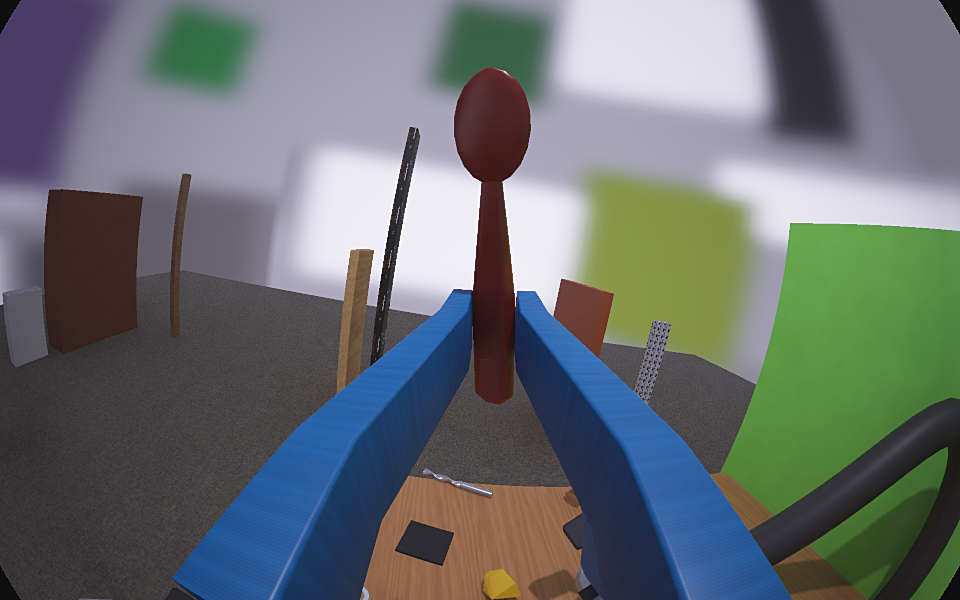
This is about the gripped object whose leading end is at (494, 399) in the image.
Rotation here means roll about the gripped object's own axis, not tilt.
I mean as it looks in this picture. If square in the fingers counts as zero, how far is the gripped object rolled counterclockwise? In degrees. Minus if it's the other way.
-20.1

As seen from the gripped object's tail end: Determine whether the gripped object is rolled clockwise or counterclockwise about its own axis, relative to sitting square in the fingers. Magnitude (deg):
clockwise, 20.1 degrees

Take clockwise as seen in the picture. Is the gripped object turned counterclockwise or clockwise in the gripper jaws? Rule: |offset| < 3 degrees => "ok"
clockwise

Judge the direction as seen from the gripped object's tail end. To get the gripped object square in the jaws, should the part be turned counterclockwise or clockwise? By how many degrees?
counterclockwise, 20.1 degrees
